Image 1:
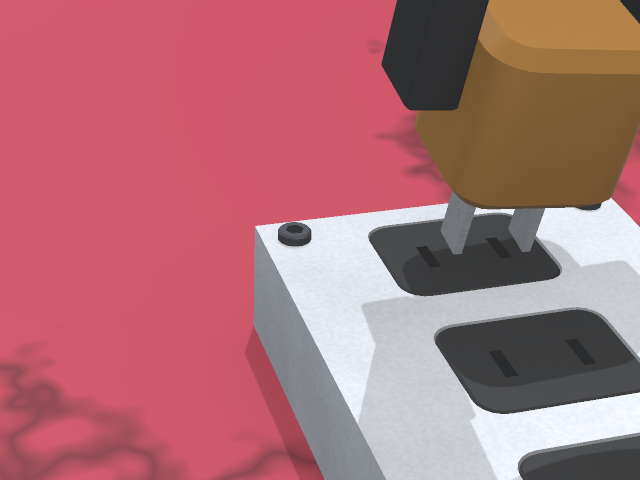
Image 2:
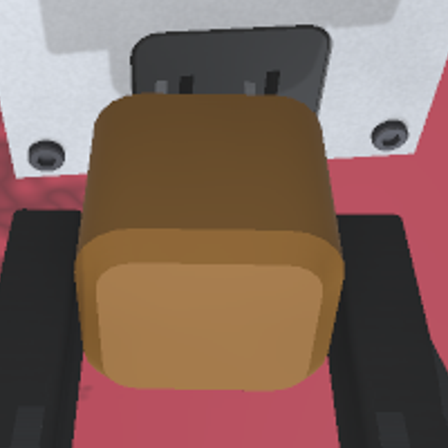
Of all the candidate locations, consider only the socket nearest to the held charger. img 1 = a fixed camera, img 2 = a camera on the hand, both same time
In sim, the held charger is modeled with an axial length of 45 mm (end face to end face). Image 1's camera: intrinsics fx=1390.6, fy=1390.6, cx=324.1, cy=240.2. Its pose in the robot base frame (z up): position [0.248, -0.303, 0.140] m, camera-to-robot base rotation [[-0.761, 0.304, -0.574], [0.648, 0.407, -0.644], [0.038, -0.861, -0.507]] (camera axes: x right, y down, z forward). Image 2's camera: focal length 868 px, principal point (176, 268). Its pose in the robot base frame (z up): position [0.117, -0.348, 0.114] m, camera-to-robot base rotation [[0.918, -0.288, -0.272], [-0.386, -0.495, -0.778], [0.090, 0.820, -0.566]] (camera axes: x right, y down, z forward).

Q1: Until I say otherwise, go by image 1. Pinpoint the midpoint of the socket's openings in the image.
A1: (463, 252)
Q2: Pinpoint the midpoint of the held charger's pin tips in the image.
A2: (484, 242)
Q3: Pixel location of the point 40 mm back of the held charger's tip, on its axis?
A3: (551, 37)
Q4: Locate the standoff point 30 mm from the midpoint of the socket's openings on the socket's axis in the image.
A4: (480, 89)
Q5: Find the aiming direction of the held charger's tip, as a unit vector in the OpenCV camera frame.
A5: [-0.19, 0.78, 0.60]
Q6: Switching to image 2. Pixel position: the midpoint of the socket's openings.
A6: (228, 90)
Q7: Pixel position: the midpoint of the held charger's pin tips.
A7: (204, 98)
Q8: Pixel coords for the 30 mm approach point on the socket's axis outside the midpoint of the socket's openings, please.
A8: (257, 254)
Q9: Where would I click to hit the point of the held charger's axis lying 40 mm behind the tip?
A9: (207, 301)
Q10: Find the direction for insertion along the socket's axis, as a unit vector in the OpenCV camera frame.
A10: [-0.09, -0.82, 0.57]
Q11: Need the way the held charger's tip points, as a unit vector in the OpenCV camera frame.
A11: [0.02, -0.72, 0.69]
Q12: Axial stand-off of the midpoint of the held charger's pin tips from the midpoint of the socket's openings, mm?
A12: 1.3 mm
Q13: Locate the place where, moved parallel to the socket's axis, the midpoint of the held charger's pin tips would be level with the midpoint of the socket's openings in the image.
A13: (204, 92)
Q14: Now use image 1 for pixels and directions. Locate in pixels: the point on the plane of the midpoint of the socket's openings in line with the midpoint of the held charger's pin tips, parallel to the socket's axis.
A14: (483, 249)
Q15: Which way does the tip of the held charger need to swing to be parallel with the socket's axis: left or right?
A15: right
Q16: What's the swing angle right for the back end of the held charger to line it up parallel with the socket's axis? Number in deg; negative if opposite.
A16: -9
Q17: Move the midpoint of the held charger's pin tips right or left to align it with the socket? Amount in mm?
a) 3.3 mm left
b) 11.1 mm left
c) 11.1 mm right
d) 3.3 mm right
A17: a
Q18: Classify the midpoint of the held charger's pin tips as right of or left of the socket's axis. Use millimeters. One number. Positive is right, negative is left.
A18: 3.3
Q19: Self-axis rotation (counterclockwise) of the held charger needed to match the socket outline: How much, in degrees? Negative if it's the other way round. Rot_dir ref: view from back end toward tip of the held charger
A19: 0
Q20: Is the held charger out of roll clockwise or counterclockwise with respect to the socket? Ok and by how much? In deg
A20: 0°
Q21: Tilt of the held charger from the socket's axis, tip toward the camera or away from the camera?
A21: away
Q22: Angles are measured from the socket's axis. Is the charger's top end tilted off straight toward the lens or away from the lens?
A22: Toward the lens, 6 degrees.
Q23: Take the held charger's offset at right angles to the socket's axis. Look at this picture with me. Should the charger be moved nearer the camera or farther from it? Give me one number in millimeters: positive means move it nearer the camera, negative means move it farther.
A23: +1.6 mm
